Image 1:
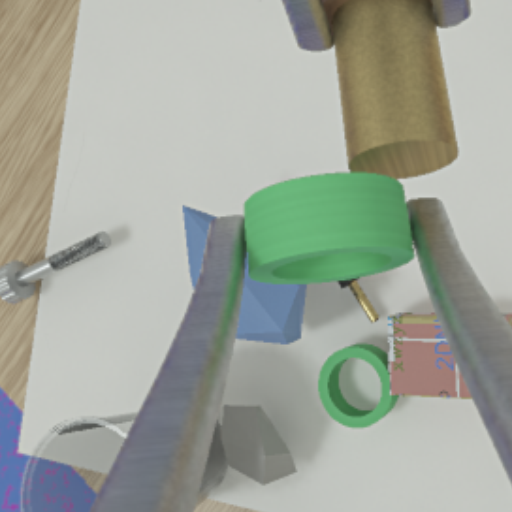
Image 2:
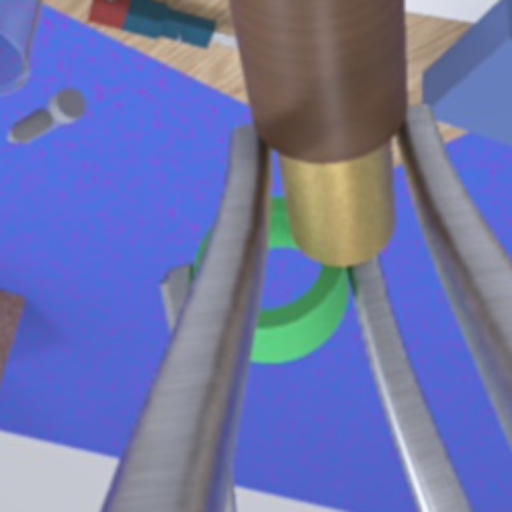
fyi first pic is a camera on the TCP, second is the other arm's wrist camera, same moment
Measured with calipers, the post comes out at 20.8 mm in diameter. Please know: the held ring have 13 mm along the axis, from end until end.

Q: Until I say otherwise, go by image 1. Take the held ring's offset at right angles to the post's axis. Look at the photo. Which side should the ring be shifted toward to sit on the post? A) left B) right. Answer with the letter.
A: B

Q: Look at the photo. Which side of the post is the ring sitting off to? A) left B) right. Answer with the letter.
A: A

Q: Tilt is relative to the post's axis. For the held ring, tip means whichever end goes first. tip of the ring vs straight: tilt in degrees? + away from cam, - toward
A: -2°

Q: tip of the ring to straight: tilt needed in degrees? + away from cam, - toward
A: +2°

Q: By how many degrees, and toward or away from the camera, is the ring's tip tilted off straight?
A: 2 degrees, toward the camera.
